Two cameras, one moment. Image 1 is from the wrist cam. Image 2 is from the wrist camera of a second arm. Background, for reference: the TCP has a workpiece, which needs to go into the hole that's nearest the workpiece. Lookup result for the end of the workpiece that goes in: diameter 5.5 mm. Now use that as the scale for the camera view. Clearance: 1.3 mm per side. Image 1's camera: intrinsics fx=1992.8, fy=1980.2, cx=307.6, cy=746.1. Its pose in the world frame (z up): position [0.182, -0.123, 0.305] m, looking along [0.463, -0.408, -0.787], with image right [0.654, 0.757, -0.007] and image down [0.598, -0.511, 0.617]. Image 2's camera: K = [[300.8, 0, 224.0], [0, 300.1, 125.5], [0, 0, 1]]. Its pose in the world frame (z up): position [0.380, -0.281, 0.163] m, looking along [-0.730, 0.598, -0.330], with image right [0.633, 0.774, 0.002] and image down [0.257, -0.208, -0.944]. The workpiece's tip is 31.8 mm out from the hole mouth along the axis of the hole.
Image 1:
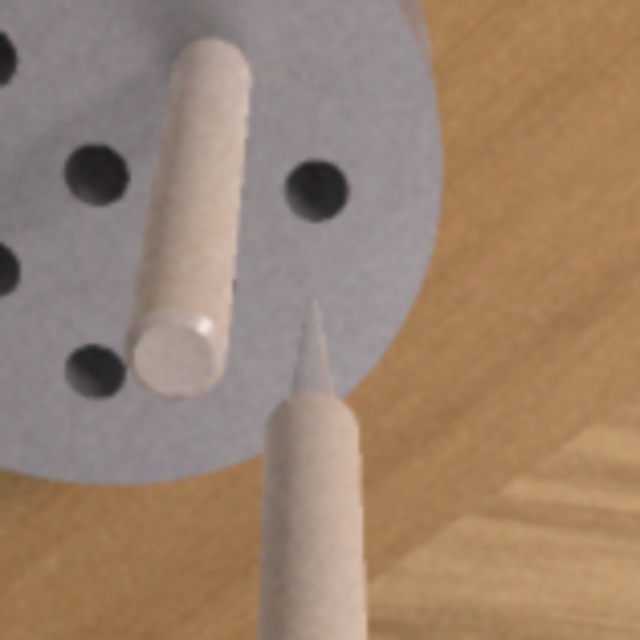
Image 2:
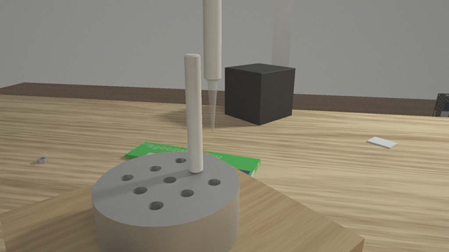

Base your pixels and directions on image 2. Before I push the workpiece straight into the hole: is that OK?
Yes. It's lined up and straight, so slide it straight in.
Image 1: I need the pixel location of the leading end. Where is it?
(311, 301)
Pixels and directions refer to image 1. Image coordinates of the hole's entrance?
(316, 191)
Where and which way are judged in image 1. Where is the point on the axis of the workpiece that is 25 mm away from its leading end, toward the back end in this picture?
(311, 409)
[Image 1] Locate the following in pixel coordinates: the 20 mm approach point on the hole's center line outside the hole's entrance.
(315, 260)
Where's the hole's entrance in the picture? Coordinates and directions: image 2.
(213, 182)
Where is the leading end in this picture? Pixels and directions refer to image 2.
(212, 131)
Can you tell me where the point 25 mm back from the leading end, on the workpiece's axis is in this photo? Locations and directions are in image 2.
(212, 87)
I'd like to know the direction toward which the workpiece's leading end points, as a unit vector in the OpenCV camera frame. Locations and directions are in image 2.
[-0.01, 0.95, 0.32]
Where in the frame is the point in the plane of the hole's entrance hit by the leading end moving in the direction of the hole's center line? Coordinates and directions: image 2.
(213, 181)
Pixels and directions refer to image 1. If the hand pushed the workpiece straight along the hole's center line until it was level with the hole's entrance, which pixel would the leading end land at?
(313, 186)
